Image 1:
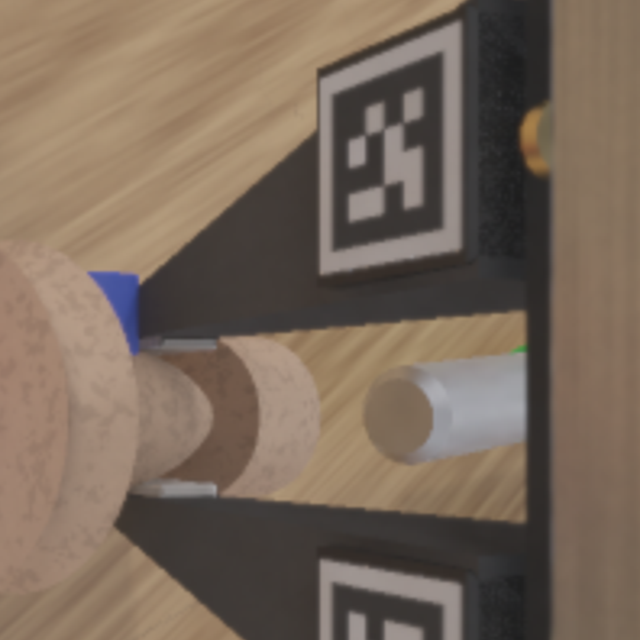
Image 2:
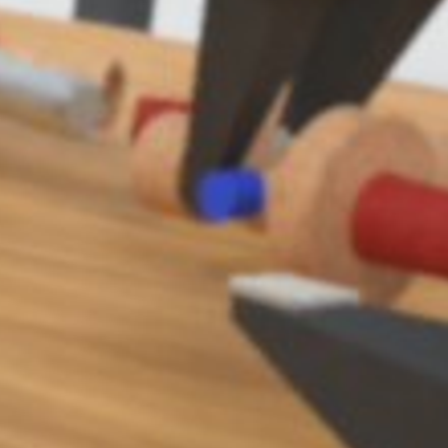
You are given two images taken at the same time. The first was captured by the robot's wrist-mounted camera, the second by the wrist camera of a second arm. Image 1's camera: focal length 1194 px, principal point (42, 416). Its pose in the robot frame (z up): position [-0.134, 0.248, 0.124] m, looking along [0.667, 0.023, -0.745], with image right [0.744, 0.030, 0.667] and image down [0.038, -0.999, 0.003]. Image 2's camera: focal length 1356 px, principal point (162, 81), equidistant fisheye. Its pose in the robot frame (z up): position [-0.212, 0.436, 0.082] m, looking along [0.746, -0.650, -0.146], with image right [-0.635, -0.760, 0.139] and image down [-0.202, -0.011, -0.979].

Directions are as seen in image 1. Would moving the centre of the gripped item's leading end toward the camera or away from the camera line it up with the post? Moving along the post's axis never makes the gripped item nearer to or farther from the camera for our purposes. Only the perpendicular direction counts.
toward
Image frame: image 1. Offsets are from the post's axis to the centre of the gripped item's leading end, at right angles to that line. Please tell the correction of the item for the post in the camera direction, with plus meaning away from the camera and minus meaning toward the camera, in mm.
-4.4 mm
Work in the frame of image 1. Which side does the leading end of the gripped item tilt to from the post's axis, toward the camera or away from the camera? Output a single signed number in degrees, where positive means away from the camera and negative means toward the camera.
5
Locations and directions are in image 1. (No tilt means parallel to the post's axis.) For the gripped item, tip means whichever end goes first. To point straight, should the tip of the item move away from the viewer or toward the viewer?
toward
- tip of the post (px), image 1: (399, 416)
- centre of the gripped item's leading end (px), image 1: (252, 416)
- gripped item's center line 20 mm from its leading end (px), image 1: (158, 416)
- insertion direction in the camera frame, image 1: [0.74, -0.09, 0.66]
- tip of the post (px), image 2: (84, 110)
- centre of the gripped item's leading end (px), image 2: (166, 162)
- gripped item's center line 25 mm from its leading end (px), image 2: (253, 185)
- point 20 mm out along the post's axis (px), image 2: (149, 130)
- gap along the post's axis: 2.81 cm
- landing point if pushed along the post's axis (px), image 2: (74, 131)
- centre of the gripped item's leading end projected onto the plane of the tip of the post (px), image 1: (370, 400)
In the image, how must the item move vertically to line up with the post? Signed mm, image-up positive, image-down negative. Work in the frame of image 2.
+5.2 mm
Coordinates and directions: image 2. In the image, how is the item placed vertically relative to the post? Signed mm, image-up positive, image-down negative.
-5.2 mm
